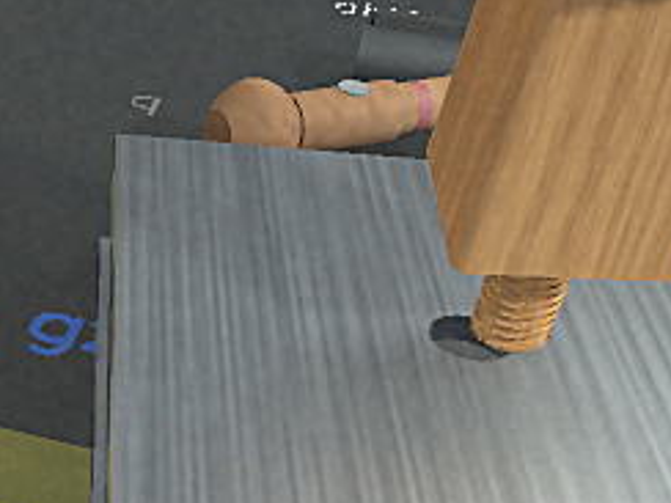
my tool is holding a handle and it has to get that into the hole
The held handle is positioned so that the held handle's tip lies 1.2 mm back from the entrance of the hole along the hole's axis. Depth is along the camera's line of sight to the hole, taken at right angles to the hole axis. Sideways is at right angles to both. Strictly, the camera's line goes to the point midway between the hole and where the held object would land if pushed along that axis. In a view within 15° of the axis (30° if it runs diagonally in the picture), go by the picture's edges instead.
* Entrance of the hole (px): (469, 337)
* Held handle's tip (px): (509, 329)
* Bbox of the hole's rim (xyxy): [428, 315, 512, 361]
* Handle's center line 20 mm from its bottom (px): (553, 200)
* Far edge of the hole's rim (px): (477, 318)
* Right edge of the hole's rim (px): (511, 349)
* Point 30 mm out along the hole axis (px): (545, 122)
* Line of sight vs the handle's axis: 53 degrees
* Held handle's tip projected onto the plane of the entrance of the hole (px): (506, 337)
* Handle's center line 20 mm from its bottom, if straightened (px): (560, 190)
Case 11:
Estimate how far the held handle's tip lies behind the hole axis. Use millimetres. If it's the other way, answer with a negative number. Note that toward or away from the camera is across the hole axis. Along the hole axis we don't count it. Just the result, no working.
+2.4
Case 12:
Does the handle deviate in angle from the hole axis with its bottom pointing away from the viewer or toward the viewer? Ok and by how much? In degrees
8 degrees away
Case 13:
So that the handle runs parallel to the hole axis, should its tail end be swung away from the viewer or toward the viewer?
Away
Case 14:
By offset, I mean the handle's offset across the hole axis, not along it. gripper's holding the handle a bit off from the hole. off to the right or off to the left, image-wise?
to the right
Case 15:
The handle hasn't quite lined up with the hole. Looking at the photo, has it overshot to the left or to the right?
It has overshot to the right.
